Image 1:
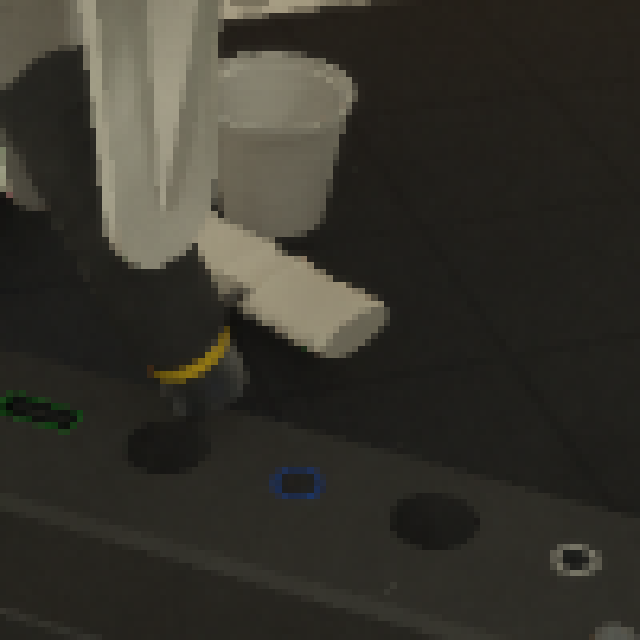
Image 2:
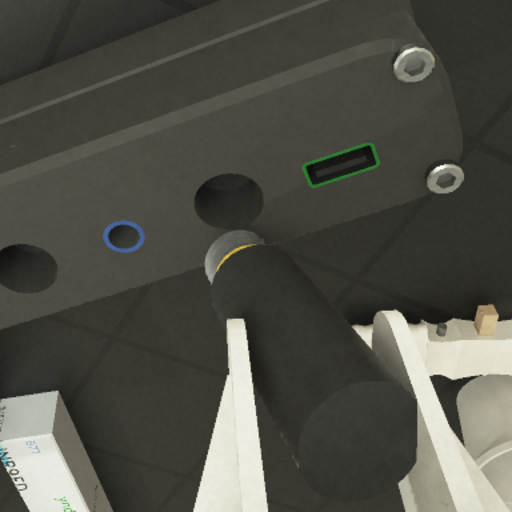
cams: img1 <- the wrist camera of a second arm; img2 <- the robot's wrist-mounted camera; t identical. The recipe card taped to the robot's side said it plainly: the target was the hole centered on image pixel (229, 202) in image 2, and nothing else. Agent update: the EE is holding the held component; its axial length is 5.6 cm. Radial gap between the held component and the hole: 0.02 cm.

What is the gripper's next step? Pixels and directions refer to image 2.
Swing the held component's tail end 13.0° left and 17.2° farther from the camera, pivoting on its tip. Move the held component 10.5 mm closer to the camera. Then guide it straight in.
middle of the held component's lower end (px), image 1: (208, 389)
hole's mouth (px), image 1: (166, 447)
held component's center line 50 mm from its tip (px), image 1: (67, 120)
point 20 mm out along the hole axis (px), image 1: (160, 336)
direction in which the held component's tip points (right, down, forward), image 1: [0.33, 0.58, 0.75]
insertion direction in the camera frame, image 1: [-0.03, 0.69, 0.73]
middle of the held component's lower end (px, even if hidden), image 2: (236, 260)
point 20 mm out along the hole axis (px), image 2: (237, 275)
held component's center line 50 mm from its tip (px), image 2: (343, 415)
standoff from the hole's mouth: 4.8 mm
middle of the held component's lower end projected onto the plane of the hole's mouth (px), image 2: (234, 243)
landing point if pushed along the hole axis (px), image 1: (209, 415)
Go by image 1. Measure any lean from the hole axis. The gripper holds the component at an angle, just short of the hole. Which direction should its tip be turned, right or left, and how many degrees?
Left, 21.1 degrees
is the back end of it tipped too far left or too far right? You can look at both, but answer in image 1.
left
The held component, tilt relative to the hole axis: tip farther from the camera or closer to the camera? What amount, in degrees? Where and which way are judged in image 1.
farther, 4.0°
